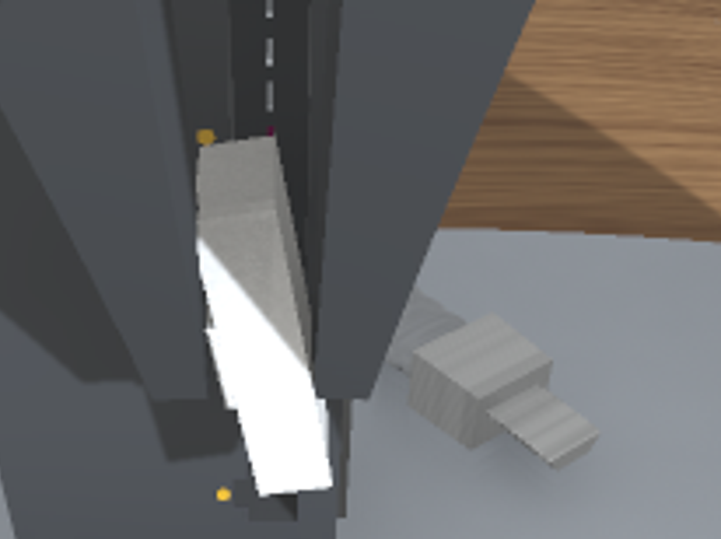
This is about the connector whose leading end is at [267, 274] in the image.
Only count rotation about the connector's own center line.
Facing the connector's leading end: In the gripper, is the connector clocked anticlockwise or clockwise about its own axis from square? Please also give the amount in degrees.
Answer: clockwise, 10 degrees
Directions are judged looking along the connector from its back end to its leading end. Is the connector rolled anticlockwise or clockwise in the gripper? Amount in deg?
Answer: anticlockwise, 10 degrees
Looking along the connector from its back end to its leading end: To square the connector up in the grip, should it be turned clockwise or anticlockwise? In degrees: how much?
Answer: clockwise, 10 degrees
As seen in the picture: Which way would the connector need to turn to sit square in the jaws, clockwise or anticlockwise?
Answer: clockwise
